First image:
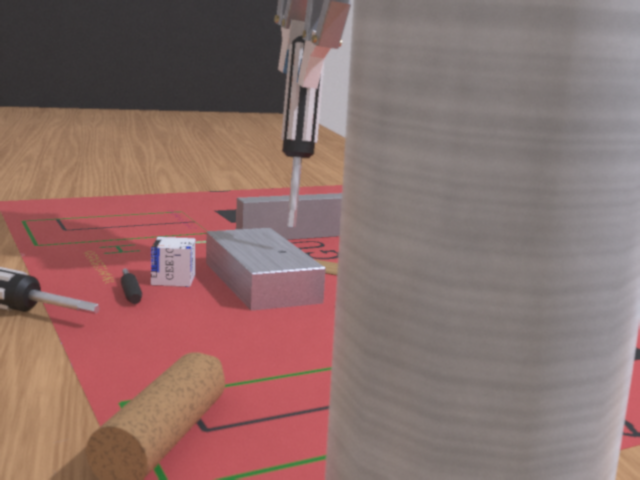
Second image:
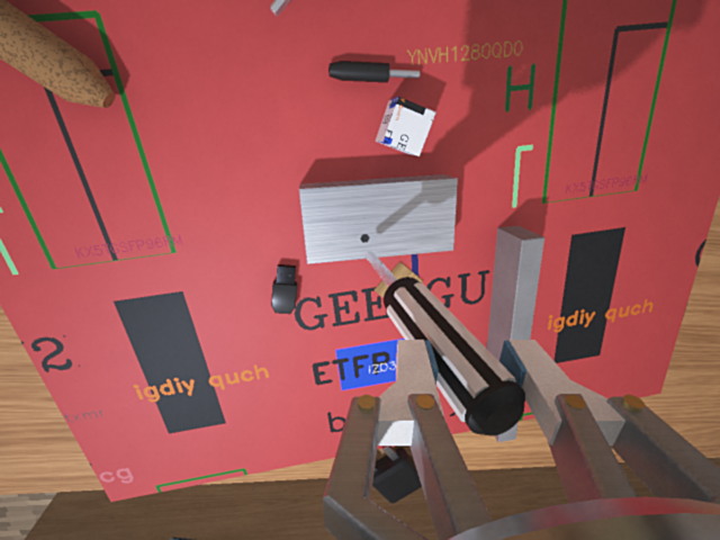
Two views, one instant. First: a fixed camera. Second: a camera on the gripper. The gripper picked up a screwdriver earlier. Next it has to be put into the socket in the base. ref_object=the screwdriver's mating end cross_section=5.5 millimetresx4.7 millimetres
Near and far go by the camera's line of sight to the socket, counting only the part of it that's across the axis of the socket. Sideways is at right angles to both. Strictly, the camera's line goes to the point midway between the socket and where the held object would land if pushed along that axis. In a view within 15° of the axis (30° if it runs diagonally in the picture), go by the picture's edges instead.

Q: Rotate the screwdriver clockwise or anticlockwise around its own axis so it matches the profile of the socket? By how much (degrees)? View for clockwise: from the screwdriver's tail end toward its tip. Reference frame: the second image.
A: Can't tell exactly from this view: probably between 18° clockwise and 13° anticlockwise. I'd look again from closer, or from another side.
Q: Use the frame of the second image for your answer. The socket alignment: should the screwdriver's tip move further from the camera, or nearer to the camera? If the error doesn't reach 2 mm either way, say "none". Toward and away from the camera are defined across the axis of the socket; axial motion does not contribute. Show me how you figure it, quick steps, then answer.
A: The second image: tip at (369, 255), socket at (365, 238)
The first image: tip at (291, 226), socket at (282, 251)
Let g be the gap along the axis, d the offset away from the second image's camera, and s the offset to the right in the second image
s ≈ -2.2 mm
In the second image it looks 9.4 mm out along the axis: 0.32 g + 0.95 d + 0.02 s = 9.4
In the first image it looks 15.4 mm out along the axis: 0.96 g + 0.2 d + 0.19 s = 15.4
Solving: g = 15.5 mm, d = 4.7 mm
=> Nearer
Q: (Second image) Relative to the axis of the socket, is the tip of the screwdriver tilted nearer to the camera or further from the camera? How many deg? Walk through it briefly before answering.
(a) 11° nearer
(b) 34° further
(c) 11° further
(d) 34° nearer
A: If it were straight, the screwdriver would be seen about 21° from end-on
It's seen about 32° from end-on
Its tail end leans 32 - 21 = 11° further from the camera, so its tip points nearer to the camera
=> a
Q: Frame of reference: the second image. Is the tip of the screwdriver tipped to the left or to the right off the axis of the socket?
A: Left
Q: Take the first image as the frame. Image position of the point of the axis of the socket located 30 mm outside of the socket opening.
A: (284, 203)
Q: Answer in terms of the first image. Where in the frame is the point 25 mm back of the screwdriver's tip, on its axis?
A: (295, 185)
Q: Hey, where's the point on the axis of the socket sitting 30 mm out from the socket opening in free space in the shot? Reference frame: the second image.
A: (373, 254)
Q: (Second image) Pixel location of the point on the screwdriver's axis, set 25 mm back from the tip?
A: (386, 275)
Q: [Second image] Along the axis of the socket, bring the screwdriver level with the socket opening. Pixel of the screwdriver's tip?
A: (365, 246)
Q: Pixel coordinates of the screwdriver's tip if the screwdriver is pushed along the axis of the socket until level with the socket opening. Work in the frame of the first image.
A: (290, 251)
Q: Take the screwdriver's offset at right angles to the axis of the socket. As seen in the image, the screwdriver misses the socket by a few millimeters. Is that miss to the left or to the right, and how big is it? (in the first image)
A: To the right, 4.9 mm
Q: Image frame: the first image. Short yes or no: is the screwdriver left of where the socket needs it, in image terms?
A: No
